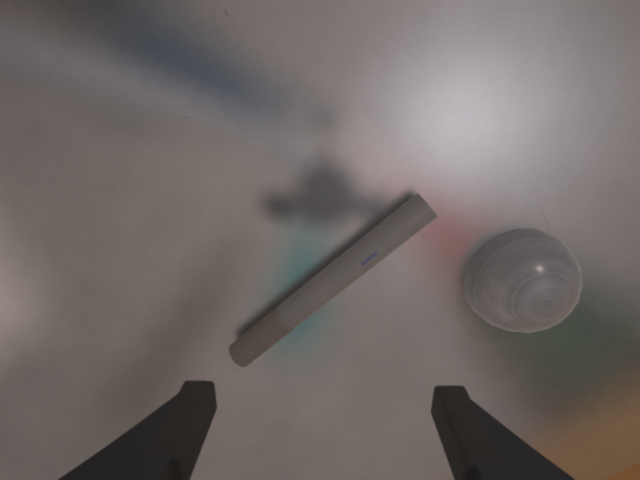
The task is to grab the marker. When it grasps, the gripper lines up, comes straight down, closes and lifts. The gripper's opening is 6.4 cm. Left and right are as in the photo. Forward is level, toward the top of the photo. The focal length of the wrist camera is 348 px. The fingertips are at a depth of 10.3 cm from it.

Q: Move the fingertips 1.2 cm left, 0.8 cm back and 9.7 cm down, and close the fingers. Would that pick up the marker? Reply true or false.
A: true
